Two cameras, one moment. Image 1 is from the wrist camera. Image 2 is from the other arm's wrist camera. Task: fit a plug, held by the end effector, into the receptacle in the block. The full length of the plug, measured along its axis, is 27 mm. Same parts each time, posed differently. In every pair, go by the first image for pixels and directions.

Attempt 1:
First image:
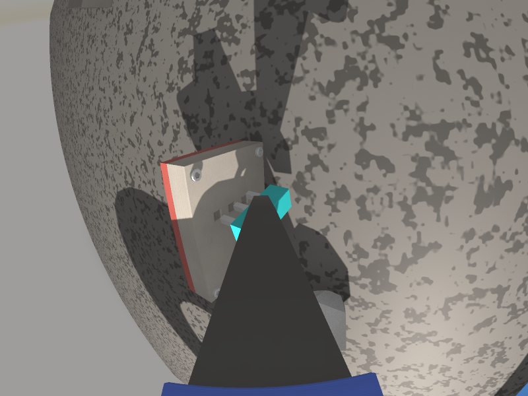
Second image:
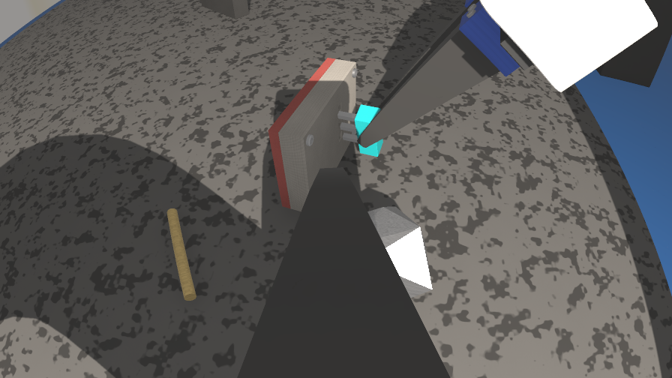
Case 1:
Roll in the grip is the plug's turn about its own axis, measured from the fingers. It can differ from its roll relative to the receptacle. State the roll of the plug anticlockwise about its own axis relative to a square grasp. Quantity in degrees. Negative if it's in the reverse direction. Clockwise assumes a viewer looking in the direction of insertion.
16

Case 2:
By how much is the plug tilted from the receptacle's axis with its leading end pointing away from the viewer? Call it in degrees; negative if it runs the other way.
1

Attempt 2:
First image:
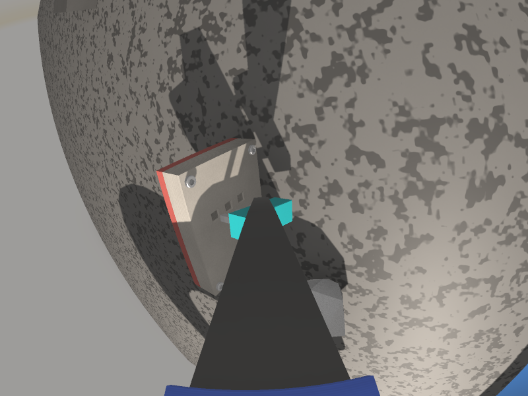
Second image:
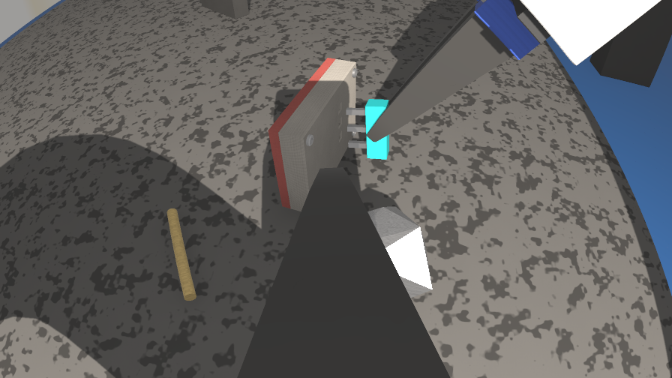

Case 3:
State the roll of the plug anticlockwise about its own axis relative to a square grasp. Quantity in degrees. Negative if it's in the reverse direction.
-6

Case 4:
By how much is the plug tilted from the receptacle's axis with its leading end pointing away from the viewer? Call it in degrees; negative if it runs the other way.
9

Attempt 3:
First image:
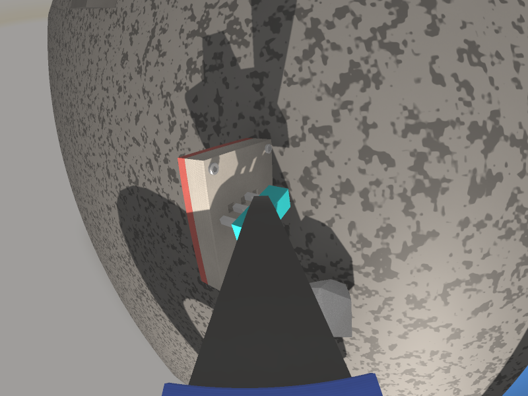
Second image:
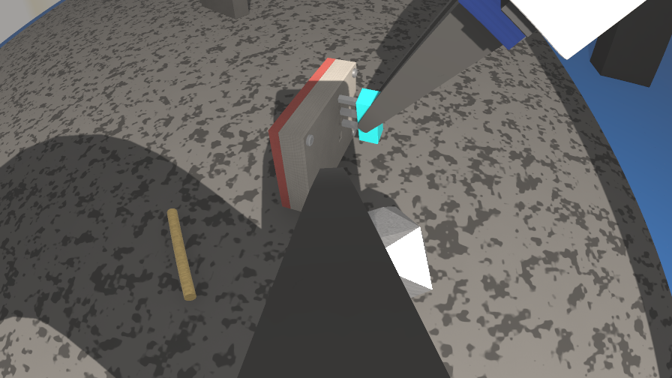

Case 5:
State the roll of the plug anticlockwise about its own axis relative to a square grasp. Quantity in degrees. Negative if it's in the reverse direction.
14

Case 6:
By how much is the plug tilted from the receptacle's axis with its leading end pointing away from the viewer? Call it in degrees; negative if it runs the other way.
0

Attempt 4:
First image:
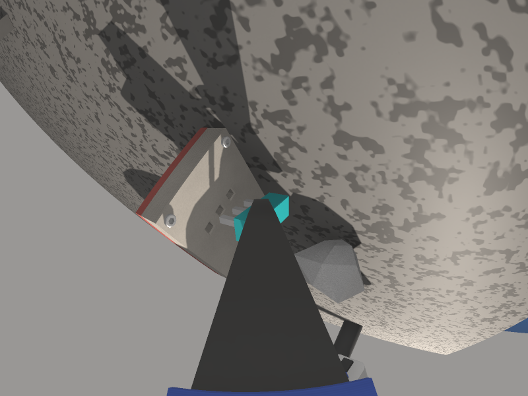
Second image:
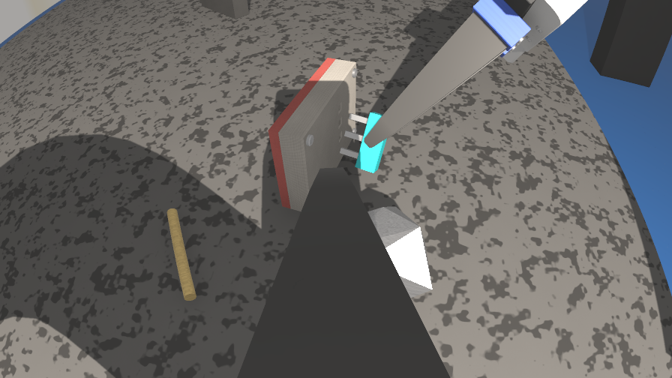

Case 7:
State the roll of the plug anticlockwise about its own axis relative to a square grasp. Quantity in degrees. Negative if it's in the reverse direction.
0

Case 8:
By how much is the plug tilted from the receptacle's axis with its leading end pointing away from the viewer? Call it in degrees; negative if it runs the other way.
-4

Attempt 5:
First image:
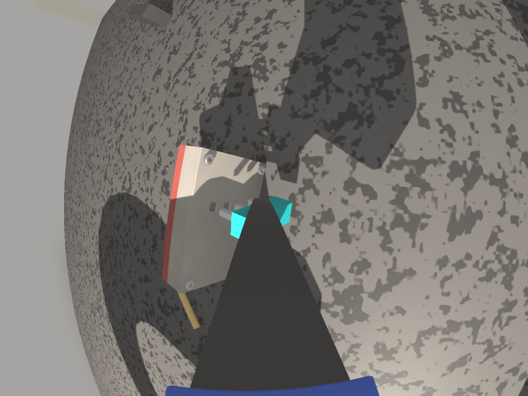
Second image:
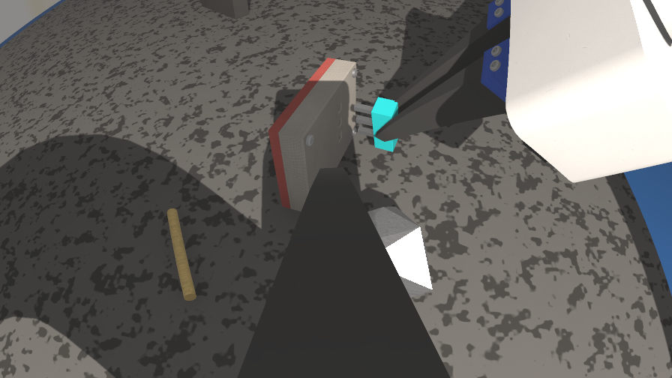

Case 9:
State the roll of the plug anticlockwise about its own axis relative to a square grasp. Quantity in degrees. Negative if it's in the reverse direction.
-7

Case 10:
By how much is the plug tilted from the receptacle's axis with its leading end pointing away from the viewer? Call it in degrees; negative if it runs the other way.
0

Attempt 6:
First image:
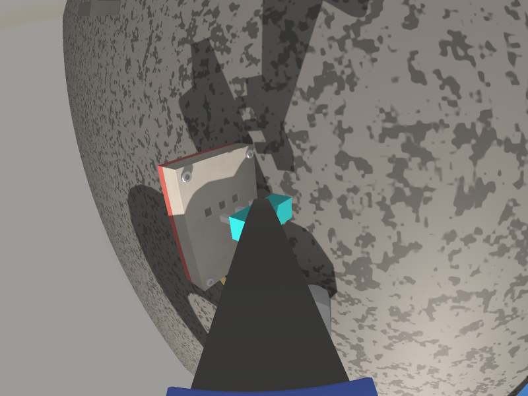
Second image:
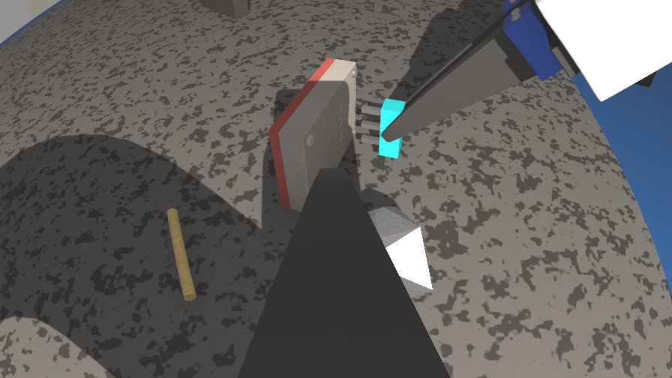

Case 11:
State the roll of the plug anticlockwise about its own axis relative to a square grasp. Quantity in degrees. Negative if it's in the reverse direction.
0

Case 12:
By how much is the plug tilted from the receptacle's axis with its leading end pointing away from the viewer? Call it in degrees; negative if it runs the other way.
3
